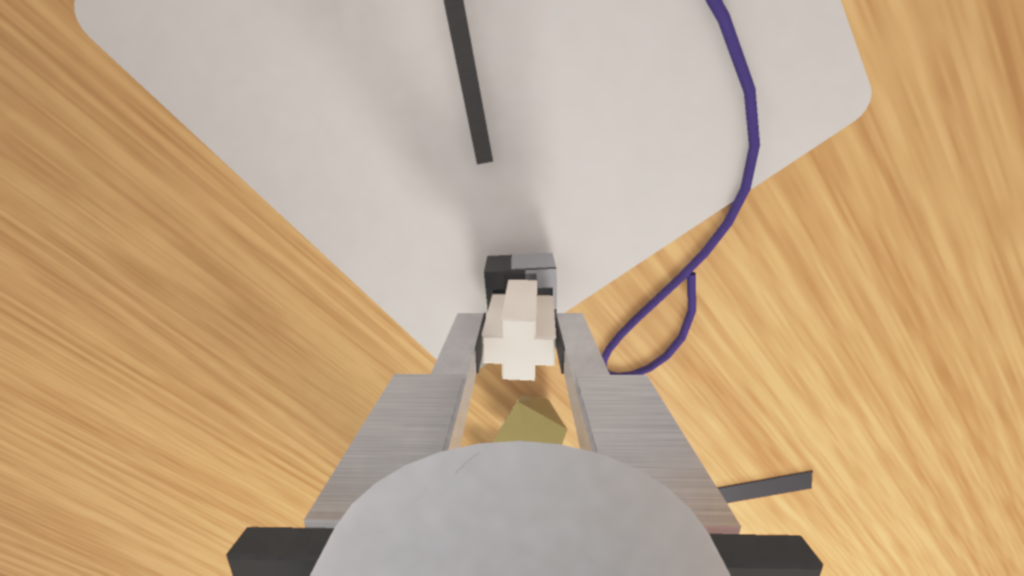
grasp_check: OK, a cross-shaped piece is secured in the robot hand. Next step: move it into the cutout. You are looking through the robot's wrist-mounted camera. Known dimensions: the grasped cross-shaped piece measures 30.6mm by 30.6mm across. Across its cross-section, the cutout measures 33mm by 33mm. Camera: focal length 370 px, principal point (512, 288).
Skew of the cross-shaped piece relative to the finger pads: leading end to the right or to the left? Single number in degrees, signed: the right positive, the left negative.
3
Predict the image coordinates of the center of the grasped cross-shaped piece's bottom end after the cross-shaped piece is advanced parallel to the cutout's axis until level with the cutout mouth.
(522, 303)
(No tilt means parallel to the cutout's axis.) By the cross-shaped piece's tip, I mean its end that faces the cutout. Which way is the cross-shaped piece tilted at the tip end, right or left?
Right
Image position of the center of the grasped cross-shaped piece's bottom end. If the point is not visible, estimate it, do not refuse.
(522, 306)
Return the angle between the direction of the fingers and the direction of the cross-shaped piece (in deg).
8
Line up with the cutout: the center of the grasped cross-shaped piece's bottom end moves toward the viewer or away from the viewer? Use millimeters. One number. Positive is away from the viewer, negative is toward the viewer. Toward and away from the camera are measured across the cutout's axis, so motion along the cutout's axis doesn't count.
0
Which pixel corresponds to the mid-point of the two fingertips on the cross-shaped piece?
(519, 323)
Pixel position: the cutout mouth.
(521, 302)
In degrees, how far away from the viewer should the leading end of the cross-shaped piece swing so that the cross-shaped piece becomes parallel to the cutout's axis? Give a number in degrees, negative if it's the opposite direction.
-1
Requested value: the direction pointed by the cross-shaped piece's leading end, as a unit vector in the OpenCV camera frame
[0.07, -0.42, 0.91]
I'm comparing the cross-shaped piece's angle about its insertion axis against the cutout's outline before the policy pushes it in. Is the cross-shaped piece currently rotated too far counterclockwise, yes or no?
No.
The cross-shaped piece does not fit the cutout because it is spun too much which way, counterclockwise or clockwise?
clockwise
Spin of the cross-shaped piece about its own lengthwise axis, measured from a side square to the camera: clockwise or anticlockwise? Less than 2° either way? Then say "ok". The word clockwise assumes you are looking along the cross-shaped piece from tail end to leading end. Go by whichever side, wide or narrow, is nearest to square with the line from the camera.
Anticlockwise
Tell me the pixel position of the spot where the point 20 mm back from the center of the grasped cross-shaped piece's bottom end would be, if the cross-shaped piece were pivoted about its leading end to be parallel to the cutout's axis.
(523, 327)
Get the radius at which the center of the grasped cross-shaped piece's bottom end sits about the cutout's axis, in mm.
1
